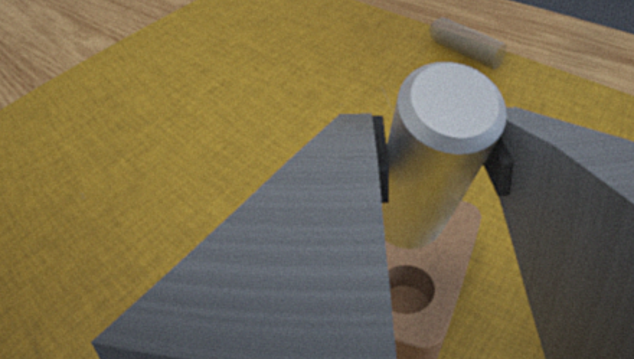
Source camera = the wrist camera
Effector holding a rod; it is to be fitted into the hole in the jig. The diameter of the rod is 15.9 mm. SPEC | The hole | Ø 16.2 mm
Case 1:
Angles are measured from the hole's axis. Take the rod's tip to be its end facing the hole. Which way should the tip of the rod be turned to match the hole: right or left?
Right
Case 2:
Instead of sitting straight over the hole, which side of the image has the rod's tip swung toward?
Left
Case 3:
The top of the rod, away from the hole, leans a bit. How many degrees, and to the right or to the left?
7° to the right
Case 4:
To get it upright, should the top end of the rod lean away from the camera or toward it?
away
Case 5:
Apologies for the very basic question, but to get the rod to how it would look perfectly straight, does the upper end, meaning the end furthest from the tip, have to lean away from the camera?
Yes
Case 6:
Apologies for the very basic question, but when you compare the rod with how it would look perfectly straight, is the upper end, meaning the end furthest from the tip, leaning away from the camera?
No
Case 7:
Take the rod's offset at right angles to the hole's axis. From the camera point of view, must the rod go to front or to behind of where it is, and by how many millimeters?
To behind, 3.6 mm
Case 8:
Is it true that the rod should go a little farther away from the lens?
Yes
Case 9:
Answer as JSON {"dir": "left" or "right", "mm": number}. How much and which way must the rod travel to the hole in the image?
{"dir": "right", "mm": 1.6}
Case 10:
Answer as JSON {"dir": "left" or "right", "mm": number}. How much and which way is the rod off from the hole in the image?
{"dir": "left", "mm": 1.6}
